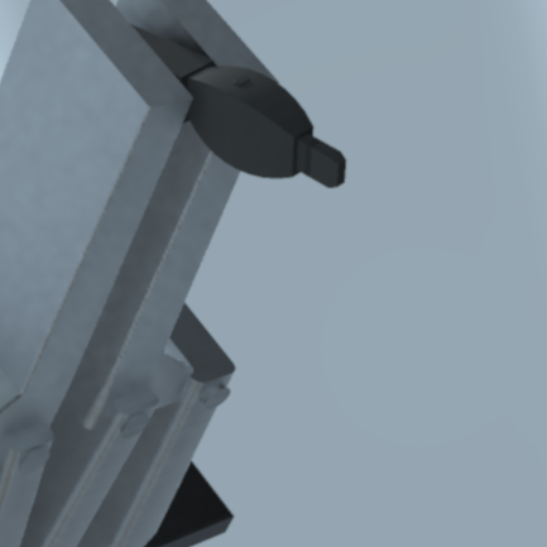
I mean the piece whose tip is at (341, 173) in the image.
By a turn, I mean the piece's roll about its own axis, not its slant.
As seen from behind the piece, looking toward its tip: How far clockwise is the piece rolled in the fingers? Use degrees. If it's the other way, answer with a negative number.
12
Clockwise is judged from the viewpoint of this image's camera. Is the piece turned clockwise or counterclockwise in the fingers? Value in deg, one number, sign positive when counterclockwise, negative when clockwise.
12
